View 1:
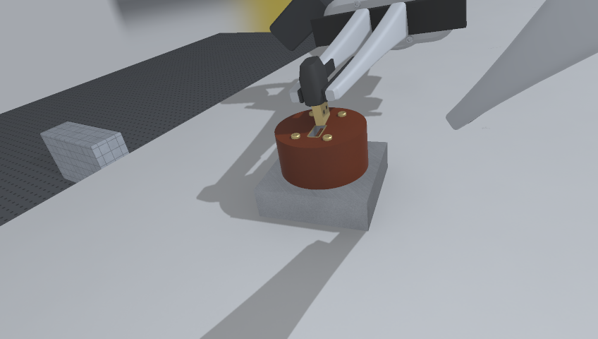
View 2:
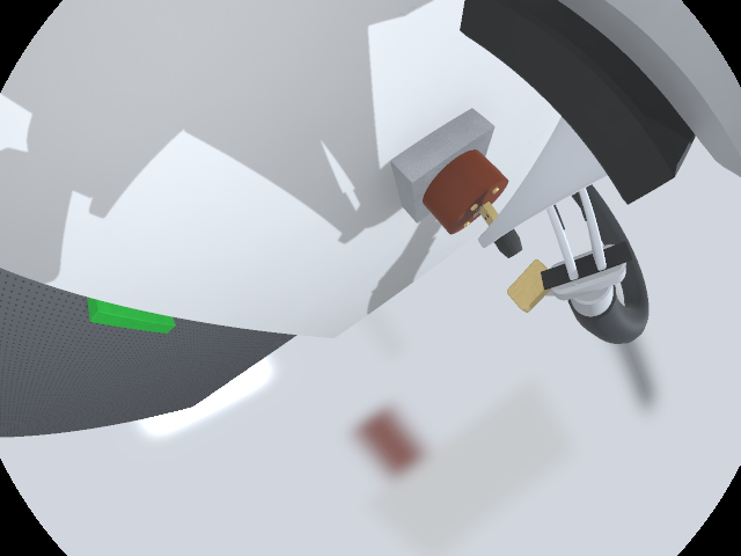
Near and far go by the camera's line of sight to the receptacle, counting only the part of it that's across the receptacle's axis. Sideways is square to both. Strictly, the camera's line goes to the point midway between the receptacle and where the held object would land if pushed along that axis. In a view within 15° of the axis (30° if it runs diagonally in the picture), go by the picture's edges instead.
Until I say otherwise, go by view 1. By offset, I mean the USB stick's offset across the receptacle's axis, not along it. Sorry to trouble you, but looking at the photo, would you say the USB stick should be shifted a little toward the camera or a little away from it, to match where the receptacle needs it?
toward
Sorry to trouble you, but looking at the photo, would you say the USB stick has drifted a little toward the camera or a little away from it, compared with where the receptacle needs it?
away
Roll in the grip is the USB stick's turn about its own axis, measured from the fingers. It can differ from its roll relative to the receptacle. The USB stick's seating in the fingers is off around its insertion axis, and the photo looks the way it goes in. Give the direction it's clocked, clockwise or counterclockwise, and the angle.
counterclockwise, 9°
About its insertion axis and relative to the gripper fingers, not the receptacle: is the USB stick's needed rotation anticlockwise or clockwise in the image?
clockwise
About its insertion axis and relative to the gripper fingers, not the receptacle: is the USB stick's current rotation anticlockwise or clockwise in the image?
anticlockwise
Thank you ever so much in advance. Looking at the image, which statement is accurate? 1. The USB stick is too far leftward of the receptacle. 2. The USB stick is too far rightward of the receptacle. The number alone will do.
2
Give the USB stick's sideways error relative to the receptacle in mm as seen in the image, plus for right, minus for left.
+4 mm
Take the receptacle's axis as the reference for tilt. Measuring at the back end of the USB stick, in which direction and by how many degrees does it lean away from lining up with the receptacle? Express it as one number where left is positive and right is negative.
+6°
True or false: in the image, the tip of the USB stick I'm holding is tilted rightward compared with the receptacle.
True
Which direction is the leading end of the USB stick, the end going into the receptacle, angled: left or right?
right
